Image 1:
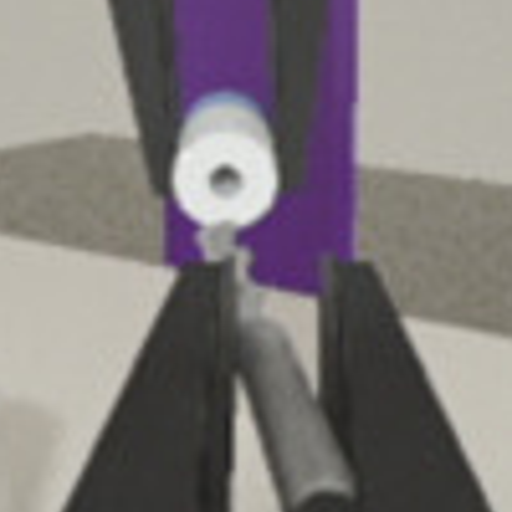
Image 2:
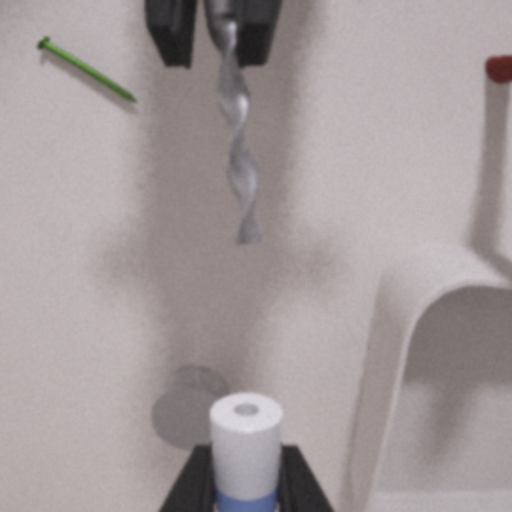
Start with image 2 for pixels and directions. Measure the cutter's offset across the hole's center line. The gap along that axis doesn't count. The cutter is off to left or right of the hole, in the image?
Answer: Right
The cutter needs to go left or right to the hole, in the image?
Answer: Left
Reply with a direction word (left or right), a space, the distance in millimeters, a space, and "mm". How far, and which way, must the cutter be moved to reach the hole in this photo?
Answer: left 1 mm
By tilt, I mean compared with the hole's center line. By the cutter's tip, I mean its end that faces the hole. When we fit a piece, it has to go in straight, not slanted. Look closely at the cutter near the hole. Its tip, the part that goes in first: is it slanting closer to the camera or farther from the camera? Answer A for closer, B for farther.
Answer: B
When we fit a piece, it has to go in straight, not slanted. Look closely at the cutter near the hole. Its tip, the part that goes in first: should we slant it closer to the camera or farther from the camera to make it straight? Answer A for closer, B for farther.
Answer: A
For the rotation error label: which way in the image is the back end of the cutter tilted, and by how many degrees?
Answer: Left, 6.0°
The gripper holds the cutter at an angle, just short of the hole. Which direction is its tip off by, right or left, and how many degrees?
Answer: Right, 6.0 degrees
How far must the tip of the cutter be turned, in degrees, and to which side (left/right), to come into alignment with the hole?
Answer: 6.0 degrees, left
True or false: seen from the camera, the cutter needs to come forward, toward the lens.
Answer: False
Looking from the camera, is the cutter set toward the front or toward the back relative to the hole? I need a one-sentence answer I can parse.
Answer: It is set toward the front.
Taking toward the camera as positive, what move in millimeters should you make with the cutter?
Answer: -4 mm
